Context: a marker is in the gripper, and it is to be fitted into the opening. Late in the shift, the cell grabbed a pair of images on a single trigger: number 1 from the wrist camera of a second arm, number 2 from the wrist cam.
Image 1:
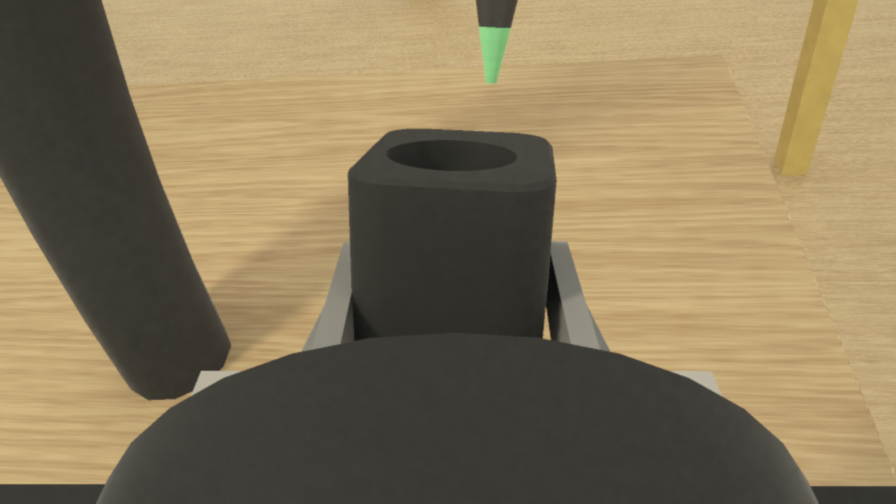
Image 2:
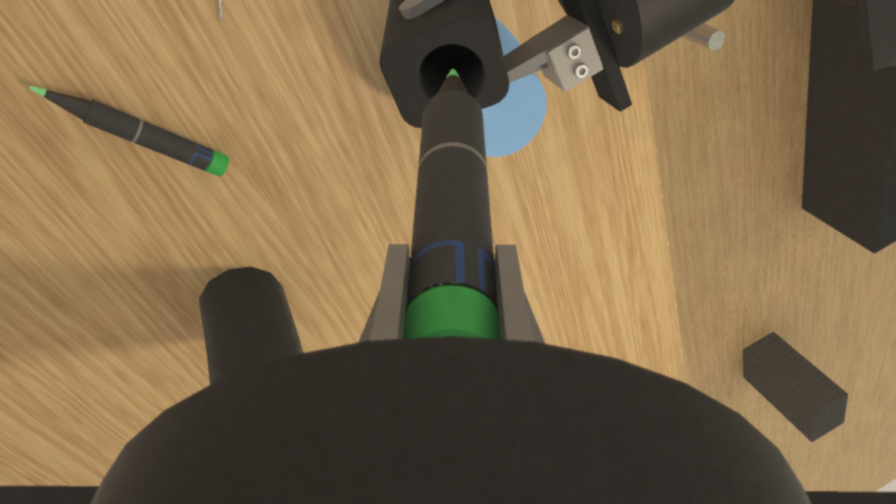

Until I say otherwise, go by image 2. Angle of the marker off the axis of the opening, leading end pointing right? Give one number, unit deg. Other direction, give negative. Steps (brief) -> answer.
Leading end at x=453, y=71
50 mm back along its center line: x=452, y=149
If it were straight, that would be at x=457, y=151
The difference has a component of 4.7 px left
At about 4.06 px/mm, that's 4.7 / 4.06 = 1.2 mm
Its tail end leans asin(1.2 / 50) = 1° that way, so its leading end points right
Answer: 1
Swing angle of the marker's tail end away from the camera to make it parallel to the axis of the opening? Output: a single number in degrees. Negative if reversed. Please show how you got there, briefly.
Leading end at x=453, y=71
50 mm back along its center line: x=452, y=149
If it were straight, that would be at x=457, y=151
The difference has a component of 1.9 px towards the camera
At about 3.61 px/mm, that's 1.9 / 3.61 = 0.5 mm
Its tail end leans asin(0.5 / 50) = 1° that way, so its leading end points away from the camera
Answer: 1
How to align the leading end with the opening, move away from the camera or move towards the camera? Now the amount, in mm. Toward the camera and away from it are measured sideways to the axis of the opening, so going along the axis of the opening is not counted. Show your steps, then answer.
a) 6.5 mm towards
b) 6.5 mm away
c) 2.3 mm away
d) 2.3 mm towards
Image 2: leading end at x=453, y=71, opening at x=451, y=76
Image 1: leading end at x=491, y=83, opening at x=451, y=154
Let g be the gap along the axis, d the offset away from image 2's camera, and s the offset to the right in image 2
s ≈ 0.5 mm
In image 2 it looks -1.4 mm out along the axis: 0.38 g + 0.92 d = -1.4
In image 1 it looks 11.0 mm out along the axis: 0.97 g + 0.09 d - 0.21 s = 11.0
Solving: g = 12.1 mm, d = -6.5 mm
Answer: b
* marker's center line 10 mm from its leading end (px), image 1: x=495, y=14
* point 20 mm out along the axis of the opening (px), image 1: x=455, y=26
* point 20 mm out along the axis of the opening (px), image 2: x=453, y=102
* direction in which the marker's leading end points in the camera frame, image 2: [0.01, -0.60, 0.80]
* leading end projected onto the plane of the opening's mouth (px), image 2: x=452, y=57
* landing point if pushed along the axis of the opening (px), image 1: x=487, y=159
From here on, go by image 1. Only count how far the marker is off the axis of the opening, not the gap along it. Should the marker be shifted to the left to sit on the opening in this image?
Yes
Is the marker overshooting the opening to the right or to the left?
right
